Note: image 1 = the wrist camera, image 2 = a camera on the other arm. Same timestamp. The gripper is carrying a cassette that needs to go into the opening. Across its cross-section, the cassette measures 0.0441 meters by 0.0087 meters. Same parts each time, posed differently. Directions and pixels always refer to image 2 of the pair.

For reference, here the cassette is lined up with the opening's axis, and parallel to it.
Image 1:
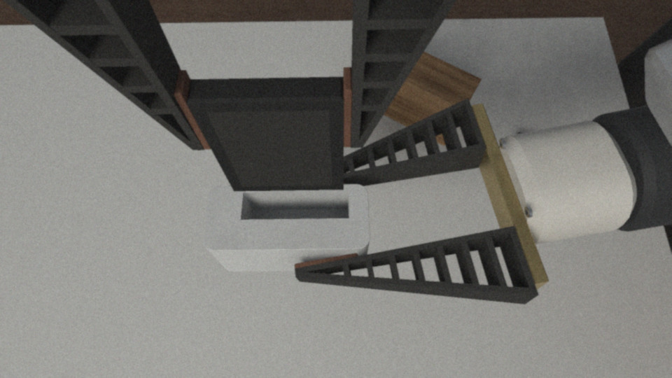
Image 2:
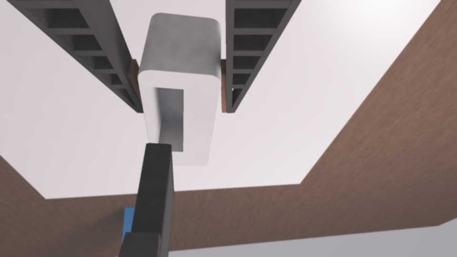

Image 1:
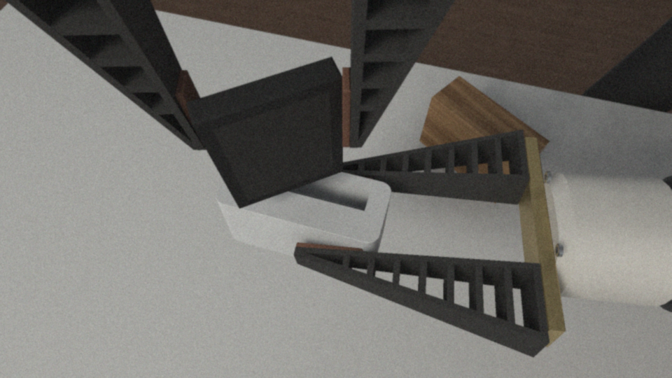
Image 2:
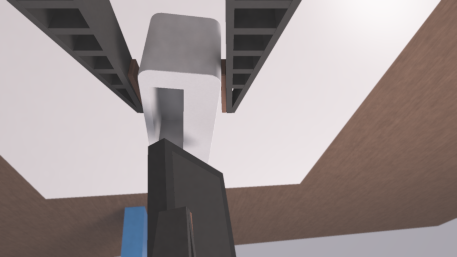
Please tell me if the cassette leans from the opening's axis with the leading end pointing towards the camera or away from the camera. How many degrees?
2° away
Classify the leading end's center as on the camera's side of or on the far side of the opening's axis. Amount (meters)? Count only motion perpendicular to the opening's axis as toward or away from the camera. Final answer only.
0.0065 m to the far side
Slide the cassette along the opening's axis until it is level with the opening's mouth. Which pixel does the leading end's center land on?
(191, 134)
